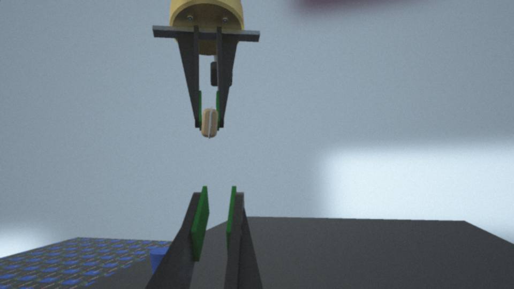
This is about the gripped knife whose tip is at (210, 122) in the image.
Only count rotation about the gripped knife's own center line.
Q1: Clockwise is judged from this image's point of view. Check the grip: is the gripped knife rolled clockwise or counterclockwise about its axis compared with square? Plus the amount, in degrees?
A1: 5 deg clockwise
